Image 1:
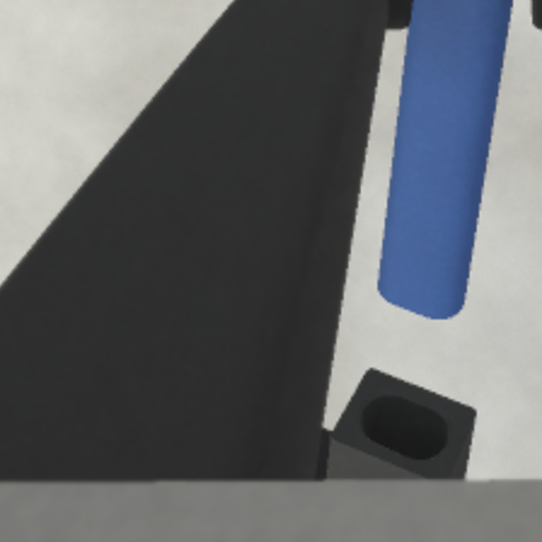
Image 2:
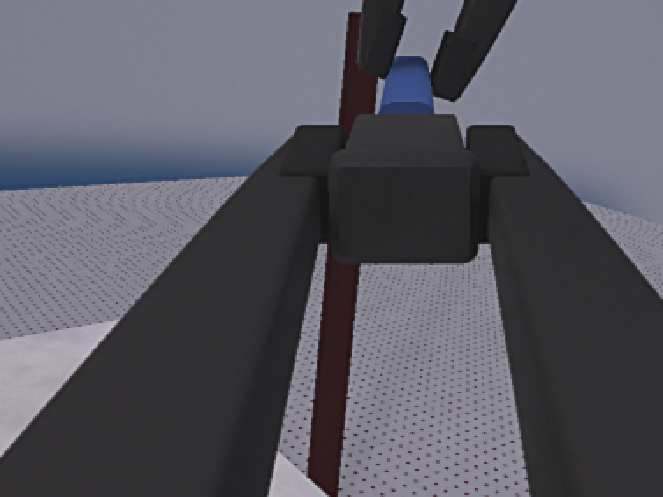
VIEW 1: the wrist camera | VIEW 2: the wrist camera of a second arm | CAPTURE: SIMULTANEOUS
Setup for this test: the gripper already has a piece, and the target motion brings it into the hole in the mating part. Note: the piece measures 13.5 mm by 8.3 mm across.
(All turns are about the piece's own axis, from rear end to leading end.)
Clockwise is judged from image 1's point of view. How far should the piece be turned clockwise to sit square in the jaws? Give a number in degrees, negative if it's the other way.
-19
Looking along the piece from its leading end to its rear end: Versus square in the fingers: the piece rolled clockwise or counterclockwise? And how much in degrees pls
counterclockwise, 19°
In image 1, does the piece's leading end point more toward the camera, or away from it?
away
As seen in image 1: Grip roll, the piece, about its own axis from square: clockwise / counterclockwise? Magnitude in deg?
clockwise, 19°
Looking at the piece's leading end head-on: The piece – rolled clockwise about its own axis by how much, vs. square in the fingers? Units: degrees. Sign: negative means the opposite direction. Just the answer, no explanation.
-19
